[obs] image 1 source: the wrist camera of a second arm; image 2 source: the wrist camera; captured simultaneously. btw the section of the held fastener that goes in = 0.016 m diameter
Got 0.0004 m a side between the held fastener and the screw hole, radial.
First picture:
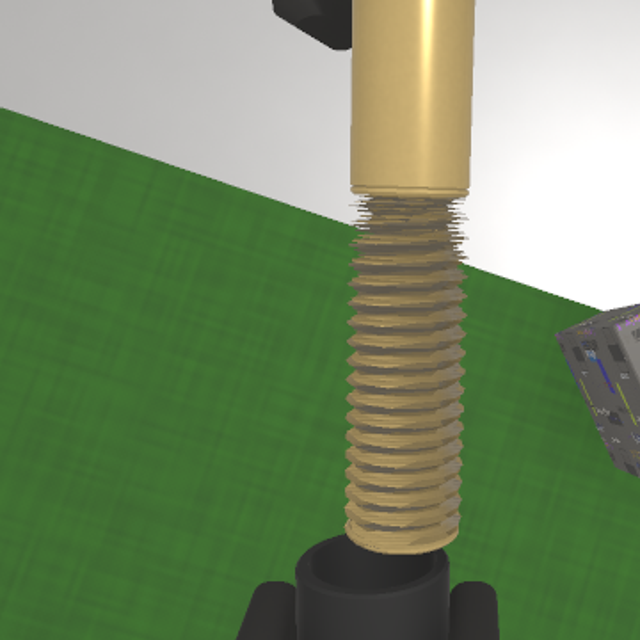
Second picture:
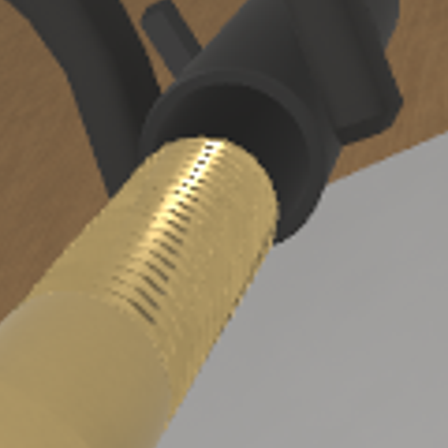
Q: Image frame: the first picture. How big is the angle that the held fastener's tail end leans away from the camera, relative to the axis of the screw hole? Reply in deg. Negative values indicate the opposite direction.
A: -1
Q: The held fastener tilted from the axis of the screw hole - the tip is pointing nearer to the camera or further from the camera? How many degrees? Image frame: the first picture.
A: 1° further
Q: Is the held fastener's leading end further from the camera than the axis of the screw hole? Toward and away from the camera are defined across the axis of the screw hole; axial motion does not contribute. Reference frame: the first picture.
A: yes
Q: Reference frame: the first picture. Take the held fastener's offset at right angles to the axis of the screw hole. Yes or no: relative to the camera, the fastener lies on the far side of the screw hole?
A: Yes
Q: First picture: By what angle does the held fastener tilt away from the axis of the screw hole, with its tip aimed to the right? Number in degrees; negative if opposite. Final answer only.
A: -1
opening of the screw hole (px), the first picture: (373, 559)
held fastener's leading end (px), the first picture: (402, 531)
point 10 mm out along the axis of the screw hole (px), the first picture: (372, 486)
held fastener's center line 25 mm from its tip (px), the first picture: (406, 351)
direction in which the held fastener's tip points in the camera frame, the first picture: [-0.03, 0.99, 0.11]
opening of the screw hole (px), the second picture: (231, 160)
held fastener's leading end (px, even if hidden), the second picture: (206, 207)
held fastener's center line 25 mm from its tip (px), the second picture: (145, 291)
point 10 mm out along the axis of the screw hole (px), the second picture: (212, 188)
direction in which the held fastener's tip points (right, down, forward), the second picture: [0.28, -0.09, 0.96]
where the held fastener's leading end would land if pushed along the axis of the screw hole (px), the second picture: (211, 199)
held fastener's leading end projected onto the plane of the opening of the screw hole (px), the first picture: (402, 549)
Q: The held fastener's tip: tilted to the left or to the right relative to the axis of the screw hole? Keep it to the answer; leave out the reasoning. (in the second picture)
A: right
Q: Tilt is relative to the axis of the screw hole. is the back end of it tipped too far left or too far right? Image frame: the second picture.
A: left
